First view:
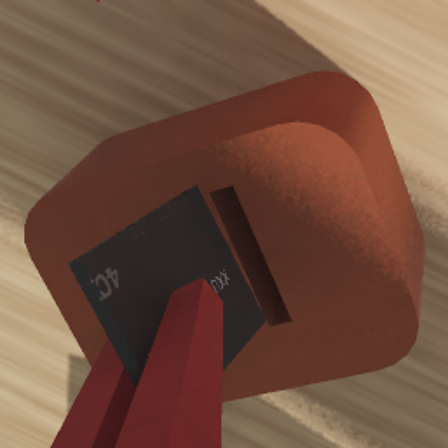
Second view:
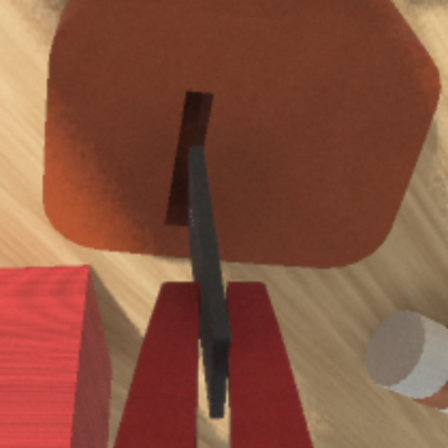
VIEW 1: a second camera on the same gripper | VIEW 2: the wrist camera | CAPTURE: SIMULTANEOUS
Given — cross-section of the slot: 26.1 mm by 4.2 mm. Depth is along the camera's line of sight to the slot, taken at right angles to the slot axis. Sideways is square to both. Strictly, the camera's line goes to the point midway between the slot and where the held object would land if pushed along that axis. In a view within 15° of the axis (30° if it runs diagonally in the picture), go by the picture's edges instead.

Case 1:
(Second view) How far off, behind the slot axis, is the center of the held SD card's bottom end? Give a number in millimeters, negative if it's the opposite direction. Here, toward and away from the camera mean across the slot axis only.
4
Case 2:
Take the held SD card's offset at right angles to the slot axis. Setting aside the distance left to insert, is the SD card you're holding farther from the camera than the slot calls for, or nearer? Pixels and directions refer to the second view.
Farther
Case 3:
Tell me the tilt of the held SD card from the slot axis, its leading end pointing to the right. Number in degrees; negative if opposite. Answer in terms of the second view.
-3
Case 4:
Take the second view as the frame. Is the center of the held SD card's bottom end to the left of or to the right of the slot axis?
right
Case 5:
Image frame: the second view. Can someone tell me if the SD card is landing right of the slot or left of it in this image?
It's landing right of it.
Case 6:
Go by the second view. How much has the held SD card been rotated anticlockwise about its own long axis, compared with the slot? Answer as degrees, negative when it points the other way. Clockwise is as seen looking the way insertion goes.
9
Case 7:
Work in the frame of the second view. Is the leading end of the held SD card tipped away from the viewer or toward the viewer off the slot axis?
toward
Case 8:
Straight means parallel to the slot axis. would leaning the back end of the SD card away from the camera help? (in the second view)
no
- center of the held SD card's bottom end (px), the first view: (227, 255)
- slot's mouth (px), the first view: (252, 258)
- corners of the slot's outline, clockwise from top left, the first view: (209, 192), (232, 185), (292, 321), (269, 326)
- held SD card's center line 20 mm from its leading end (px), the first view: (167, 307)
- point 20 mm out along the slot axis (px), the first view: (219, 329)
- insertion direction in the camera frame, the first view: [0.16, -0.41, 0.90]
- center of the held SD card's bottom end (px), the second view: (195, 199)
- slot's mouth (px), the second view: (187, 163)
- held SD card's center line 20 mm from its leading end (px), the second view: (209, 307)
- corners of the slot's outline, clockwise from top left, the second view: (186, 90), (214, 93), (189, 226), (164, 224)
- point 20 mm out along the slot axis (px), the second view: (191, 247)
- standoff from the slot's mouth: 4 mm
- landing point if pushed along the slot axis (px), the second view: (194, 182)
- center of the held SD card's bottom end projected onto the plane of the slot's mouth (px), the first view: (234, 241)
